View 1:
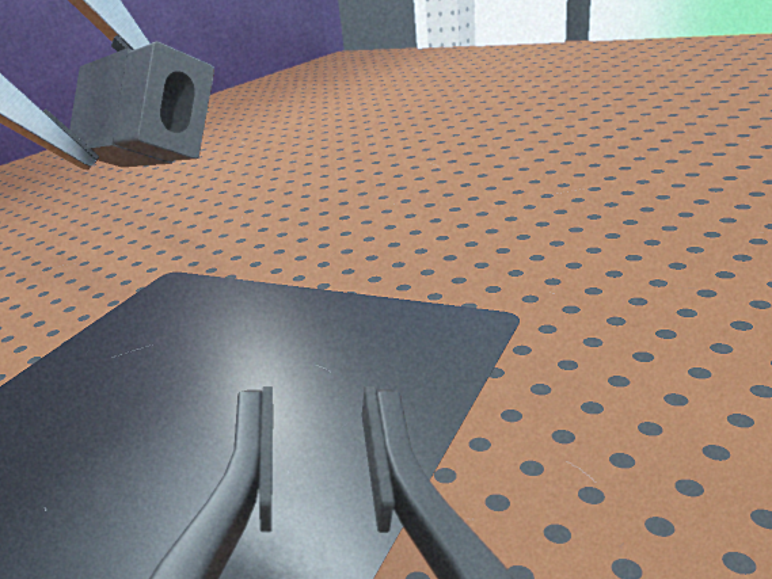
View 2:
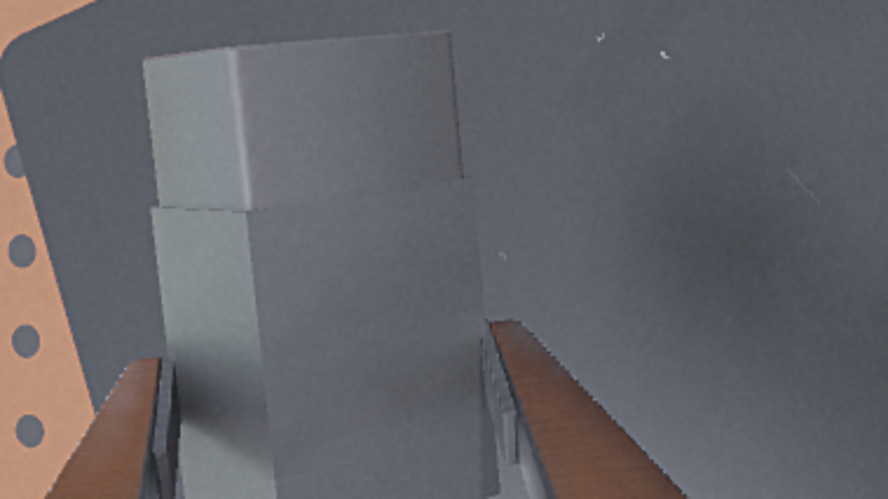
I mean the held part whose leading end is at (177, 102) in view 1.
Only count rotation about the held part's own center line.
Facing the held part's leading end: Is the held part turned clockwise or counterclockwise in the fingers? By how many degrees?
Counterclockwise, 31.9°
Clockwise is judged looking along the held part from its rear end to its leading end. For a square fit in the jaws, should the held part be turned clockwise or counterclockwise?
Counterclockwise
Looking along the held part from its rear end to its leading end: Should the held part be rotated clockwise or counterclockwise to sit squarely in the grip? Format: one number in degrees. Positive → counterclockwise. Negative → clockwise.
31.9
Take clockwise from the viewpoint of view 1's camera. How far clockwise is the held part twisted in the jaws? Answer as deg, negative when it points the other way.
-31.9
